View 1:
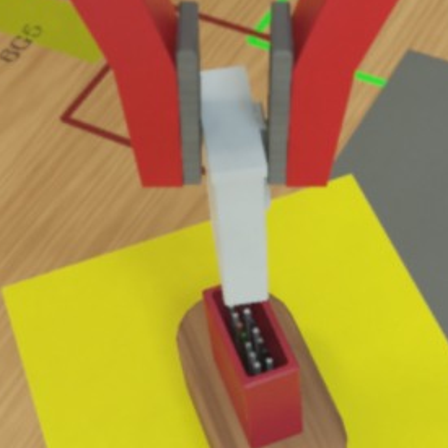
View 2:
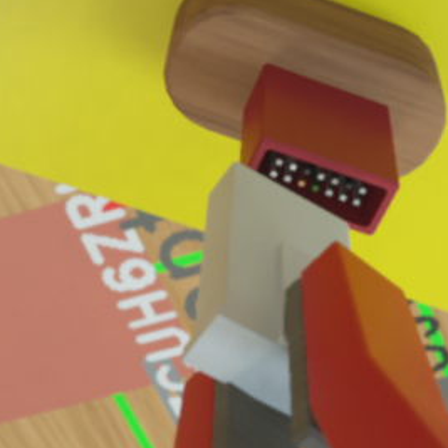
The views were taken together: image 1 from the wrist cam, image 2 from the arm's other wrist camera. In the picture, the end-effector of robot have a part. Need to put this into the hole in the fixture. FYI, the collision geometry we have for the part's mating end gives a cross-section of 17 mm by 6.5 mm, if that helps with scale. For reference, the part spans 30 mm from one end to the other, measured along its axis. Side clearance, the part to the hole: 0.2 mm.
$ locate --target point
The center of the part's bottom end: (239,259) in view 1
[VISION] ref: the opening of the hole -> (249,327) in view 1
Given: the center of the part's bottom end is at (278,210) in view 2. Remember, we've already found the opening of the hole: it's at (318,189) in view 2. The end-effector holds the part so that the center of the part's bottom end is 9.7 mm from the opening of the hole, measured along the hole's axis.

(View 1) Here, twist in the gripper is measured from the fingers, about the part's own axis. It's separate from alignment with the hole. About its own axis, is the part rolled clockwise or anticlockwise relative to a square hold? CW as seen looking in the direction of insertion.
Anticlockwise
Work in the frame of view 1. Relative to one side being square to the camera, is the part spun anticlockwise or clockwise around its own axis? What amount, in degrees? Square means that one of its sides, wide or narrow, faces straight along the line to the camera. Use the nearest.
Anticlockwise, 5.0 deg
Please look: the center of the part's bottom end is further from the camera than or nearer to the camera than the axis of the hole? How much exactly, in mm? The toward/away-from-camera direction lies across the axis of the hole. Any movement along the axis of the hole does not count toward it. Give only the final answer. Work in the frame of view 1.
Further, 6.2 mm
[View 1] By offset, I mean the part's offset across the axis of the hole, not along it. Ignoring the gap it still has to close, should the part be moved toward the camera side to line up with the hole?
Yes
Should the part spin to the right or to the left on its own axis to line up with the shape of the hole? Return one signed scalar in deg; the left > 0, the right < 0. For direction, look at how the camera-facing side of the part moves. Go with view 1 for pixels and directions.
-11.5
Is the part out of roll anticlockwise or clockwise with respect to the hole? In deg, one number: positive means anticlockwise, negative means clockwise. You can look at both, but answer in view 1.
-11.5
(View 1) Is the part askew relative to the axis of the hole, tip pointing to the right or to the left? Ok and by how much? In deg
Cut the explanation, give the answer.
Left, 1.8 deg
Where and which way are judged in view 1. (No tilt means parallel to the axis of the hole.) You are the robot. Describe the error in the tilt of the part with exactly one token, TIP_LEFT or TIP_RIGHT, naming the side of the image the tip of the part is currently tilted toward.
TIP_LEFT
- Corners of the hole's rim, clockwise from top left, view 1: (210,292), (250,279), (290,364), (247,378)
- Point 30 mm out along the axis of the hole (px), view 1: (233,203)
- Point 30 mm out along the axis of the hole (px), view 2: (323,345)
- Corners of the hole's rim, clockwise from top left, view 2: (266,147), (389,189), (368,228), (247,188)
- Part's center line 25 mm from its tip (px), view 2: (278,345)
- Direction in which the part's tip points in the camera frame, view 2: [0.02, -0.46, 0.89]
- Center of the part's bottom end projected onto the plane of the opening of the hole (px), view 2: (279,167)
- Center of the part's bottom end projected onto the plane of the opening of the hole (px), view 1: (243,295)
